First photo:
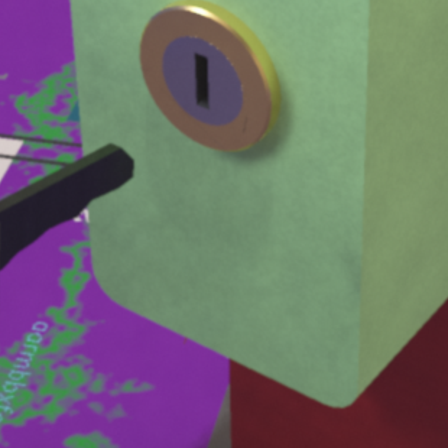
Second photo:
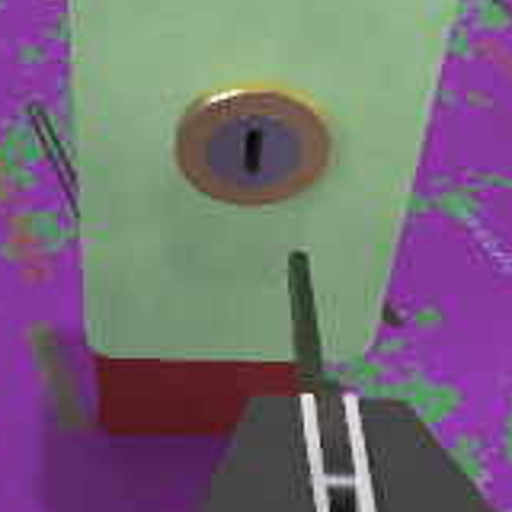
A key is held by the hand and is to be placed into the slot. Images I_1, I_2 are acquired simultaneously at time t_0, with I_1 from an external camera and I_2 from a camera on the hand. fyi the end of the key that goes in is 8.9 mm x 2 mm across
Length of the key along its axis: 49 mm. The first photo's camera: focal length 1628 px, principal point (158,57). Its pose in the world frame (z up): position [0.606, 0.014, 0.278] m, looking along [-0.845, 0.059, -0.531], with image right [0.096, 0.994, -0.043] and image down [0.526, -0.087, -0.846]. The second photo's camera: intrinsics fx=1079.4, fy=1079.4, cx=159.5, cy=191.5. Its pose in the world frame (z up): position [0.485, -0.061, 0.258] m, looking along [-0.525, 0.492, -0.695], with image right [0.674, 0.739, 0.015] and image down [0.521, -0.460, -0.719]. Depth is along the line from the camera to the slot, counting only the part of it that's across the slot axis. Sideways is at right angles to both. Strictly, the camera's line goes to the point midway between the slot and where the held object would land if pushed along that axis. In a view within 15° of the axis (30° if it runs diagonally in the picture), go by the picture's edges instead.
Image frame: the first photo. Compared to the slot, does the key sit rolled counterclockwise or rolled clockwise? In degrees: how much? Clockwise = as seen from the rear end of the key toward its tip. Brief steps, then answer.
Across its tip, its midline runs from (127,174) to (128,157)
Matched to the slot, that would run from (127,174) to (128,157)
So it's rolled about 0°
So: 0 deg

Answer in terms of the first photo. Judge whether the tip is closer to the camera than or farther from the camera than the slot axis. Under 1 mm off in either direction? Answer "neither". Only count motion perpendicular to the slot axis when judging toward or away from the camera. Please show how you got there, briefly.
The first photo: tip at (128,166), slot at (202,81)
The second photo: tip at (294,264), slot at (253,152)
Let g be the gap along the axis, d the offset away from the first photo's camera, and s the offset downward in the first photo
s ≈ 3.2 mm
In the first photo it looks 15.2 mm out along the axis: 0.74 g + 0.67 d - 0.01 s = 15.2
In the second photo it looks 4.6 mm across the axis (right is positive): -0.77 d + 0.64 s = 4.6
Solving: g = 23.6 mm, d = -3.3 mm
So: closer

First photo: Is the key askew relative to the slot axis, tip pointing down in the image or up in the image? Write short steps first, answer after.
Tip at (128,166)
20 mm back along its center line: (30,219)
If it were straight, that would be at (32,241)
The difference has a component of 18.8 px up in the image
At about 7.76 px/mm, that's 18.8 / 7.76 = 2.4 mm
Its rear end leans asin(2.4 / 20) = 7° that way, so its tip points down in the image
So: down

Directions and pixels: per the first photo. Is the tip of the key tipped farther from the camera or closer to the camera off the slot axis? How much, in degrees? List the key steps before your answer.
If it were straight, the key would be seen about 52° from end-on
It's seen about 46° from end-on
Its rear end leans 52 - 46 = 6° closer to the camera, so its tip points farther from the camera
So: farther, 6 deg
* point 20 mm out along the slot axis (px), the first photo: (118,145)
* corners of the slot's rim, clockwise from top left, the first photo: (194,52), (207,57), (209,109), (196,104)
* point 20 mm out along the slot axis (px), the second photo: (260,247)
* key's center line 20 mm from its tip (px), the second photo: (307,365)
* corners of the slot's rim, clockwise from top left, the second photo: (247,129), (263,129), (258,174), (243,174)
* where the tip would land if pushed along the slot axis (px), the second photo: (283,151)
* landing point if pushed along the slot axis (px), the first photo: (227,88)
